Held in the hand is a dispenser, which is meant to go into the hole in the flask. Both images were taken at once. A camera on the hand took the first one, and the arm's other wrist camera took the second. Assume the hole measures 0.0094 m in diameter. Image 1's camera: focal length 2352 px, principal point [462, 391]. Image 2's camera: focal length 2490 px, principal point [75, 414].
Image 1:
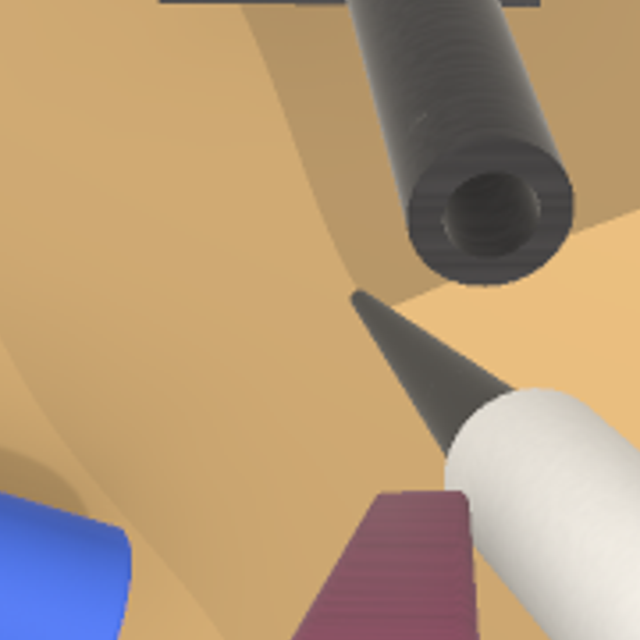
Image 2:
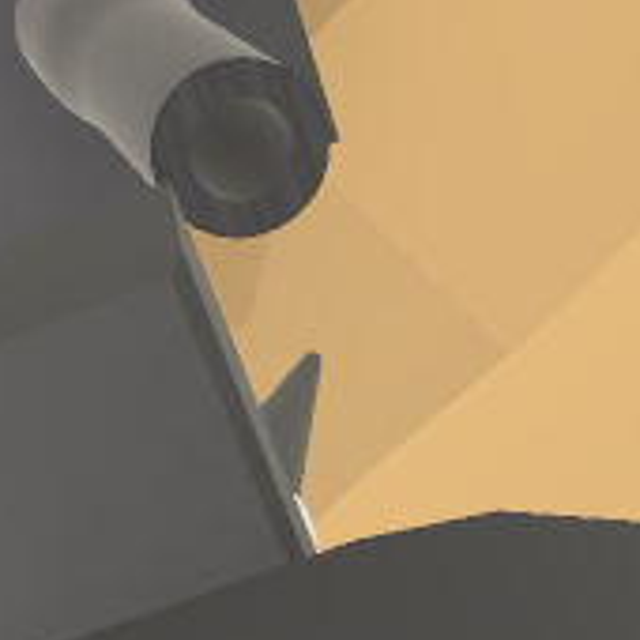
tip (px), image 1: [359, 299]
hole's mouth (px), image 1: [491, 215]
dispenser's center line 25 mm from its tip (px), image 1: [432, 373]
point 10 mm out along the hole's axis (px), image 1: [509, 268]
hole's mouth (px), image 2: [241, 149]
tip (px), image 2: [312, 361]
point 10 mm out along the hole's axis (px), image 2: [262, 167]
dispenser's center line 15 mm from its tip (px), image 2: [290, 406]
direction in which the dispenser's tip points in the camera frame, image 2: [0.20, -0.25, 0.95]
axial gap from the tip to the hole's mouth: 19 mm
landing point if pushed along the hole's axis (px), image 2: [268, 311]
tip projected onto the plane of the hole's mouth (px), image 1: [336, 195]
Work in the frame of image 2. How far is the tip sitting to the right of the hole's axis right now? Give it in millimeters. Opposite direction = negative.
3
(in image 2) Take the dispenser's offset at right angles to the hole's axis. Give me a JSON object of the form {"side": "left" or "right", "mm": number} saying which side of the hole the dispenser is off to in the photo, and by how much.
{"side": "right", "mm": 3}
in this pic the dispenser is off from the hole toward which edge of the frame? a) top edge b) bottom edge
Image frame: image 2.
b
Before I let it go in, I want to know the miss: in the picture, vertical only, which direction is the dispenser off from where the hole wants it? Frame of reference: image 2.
Down
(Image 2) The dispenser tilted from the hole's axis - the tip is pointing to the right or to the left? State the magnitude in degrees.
18 deg right
